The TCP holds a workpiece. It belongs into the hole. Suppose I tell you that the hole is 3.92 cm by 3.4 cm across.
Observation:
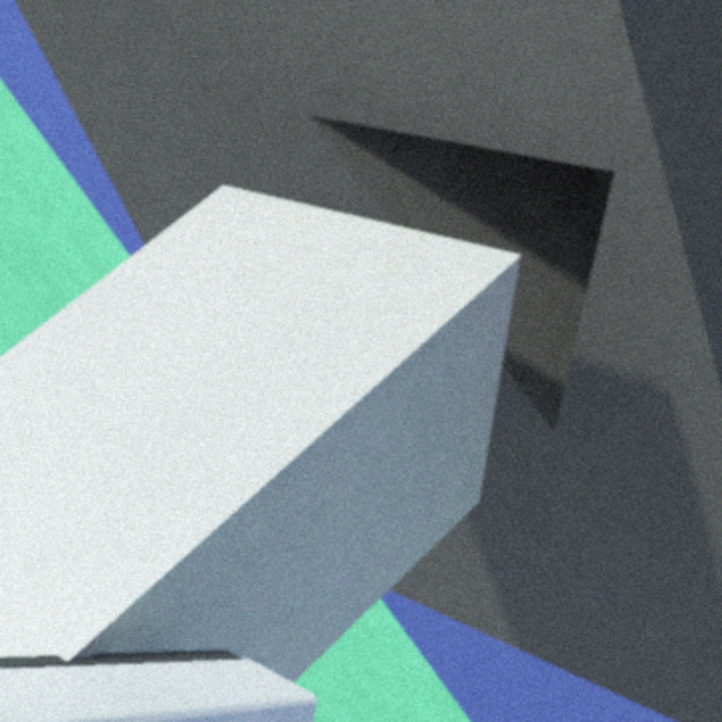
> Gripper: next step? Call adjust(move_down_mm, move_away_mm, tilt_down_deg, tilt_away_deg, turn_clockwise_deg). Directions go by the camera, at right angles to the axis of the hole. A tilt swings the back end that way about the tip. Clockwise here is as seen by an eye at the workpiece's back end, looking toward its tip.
adjust(0.0, -0.1, 0, 0, 0)
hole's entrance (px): (487, 247)
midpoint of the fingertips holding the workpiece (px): (77, 679)
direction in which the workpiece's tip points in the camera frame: [0.63, -0.66, 0.42]
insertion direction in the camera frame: [0.63, -0.65, 0.42]
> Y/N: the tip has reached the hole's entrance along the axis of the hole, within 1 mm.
no
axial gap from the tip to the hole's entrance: 10.6 mm
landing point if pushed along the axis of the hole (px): (487, 248)
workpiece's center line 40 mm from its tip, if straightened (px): (78, 604)
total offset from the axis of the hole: 0.1 mm
